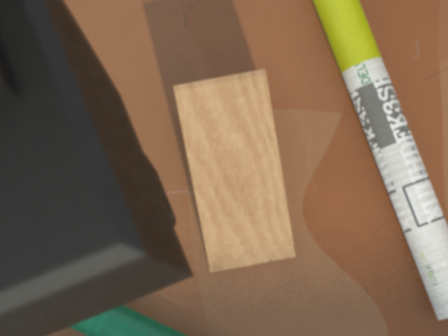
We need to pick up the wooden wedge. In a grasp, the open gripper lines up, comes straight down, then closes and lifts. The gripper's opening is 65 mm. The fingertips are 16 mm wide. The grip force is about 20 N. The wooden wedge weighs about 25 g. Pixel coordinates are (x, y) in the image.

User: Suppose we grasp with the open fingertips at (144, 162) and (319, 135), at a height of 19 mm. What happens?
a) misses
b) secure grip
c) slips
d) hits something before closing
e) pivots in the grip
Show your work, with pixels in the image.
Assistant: Way in: clear.
The fingers overlap it by 8 mm from their tips.
Width at the pads: 32 mm
Once gripped, the pads press on it head-on.
Weight: about 25 g
Center of mass: (232, 152), 1 mm horizontally from the middle of where it's gripped
The pads can hold that.
Answer: b
